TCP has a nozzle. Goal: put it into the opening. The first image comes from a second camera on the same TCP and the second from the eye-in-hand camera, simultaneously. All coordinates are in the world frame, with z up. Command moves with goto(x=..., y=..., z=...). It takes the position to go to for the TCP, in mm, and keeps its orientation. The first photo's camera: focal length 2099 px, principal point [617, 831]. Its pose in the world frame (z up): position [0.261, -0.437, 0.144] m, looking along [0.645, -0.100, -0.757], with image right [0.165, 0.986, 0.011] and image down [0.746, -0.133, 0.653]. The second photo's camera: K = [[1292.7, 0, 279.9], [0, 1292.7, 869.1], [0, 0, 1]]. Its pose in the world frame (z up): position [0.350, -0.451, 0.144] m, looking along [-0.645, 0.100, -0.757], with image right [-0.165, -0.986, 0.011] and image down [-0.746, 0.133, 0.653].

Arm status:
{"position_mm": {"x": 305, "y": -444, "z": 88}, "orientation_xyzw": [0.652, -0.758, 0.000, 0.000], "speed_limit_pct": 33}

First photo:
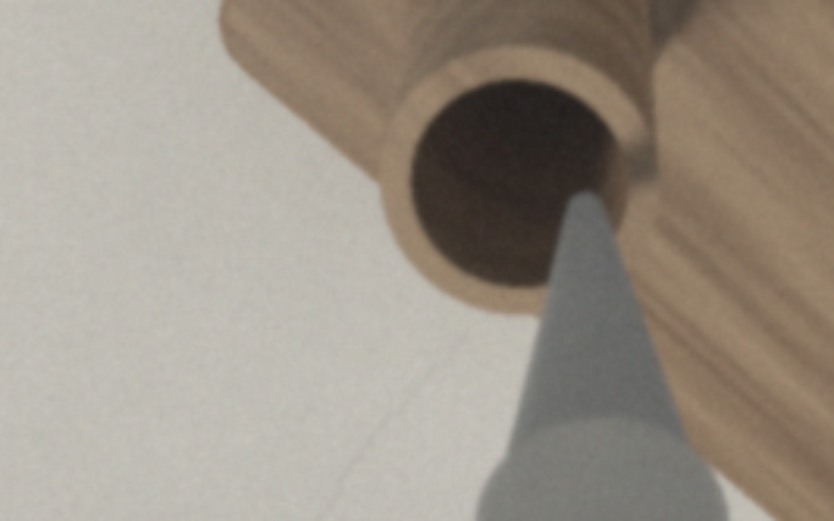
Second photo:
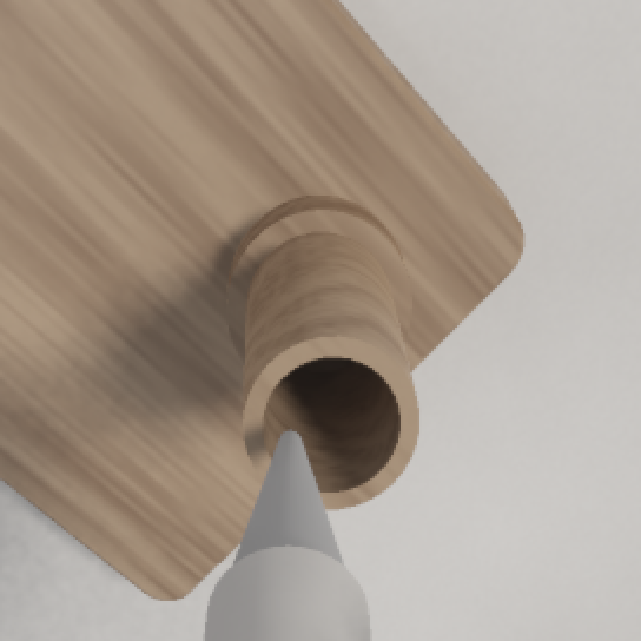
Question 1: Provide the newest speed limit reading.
33%
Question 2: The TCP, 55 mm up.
goto(x=305, y=-444, z=143)
